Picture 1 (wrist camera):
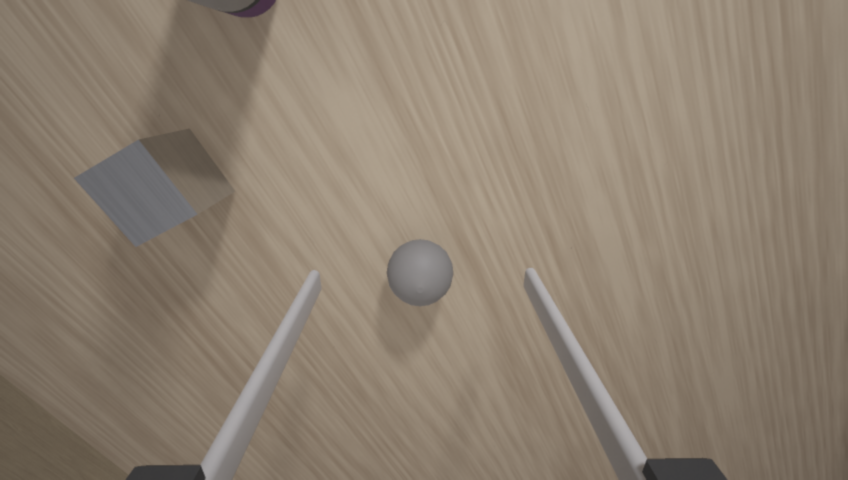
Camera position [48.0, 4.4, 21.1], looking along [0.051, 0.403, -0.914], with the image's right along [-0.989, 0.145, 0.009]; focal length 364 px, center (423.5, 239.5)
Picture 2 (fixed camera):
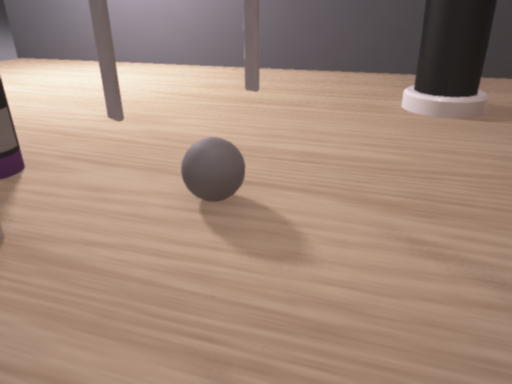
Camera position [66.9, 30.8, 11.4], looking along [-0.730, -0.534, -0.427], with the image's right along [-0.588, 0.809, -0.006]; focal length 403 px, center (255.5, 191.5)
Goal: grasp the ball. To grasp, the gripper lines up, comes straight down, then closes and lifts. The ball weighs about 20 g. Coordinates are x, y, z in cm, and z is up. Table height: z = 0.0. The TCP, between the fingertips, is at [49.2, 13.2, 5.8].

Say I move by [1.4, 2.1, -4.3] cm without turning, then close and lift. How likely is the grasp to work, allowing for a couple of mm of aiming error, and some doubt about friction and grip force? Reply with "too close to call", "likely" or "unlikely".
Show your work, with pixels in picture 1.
Open fingertips: [325, 277] and [484, 275]
Their height above the table: 1.5 cm
Way in: clear.
The fingers overlap it by 2.4 cm from their tips.
Width at the pads: 3.9 cm
Once gripped, the pads press on it about 10° from head-on.
Weight: about 20 g
Center of mass: [420, 272], 0.5 cm horizontally from the middle of where it's gripped
The pads can hold that.
Answer: likely

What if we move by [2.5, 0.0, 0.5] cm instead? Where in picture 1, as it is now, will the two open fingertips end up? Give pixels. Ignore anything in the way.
[268, 292] and [474, 289]
